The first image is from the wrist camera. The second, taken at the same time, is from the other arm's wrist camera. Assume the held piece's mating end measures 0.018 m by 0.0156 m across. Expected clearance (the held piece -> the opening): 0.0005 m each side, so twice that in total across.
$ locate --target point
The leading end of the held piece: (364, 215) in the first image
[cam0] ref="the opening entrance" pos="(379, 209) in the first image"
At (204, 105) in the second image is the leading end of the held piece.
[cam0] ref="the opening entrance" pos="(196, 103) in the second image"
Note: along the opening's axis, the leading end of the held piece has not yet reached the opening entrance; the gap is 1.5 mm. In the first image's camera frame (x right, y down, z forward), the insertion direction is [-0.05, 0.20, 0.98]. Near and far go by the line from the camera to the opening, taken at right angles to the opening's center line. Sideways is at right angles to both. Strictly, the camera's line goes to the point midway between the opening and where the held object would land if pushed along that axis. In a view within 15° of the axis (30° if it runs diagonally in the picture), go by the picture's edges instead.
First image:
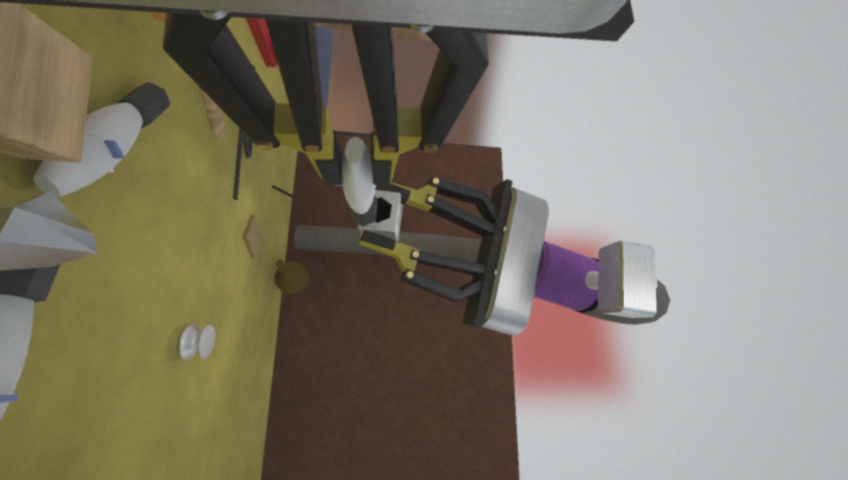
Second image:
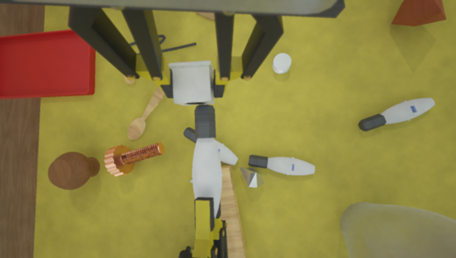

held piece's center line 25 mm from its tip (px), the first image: (362, 203)
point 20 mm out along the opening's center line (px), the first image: (376, 200)
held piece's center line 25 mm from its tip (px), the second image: (205, 134)
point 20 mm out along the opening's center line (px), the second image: (197, 127)
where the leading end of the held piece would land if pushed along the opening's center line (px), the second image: (204, 103)
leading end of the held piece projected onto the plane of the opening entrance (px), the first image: (365, 215)

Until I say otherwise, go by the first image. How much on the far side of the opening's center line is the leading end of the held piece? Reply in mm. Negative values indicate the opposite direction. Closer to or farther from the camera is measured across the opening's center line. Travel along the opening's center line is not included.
-0.7

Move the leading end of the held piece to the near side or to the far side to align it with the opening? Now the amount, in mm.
0.7 mm to the far side

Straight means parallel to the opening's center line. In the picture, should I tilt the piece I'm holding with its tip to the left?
No

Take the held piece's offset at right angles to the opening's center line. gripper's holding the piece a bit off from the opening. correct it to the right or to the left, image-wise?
to the right
